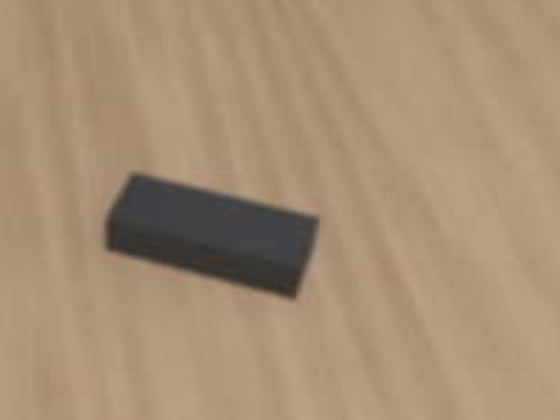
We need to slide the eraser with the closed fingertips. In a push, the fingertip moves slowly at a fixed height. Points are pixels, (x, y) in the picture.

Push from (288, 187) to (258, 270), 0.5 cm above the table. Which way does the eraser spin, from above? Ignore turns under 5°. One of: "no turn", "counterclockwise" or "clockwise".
clockwise

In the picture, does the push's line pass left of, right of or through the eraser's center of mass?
Right of it
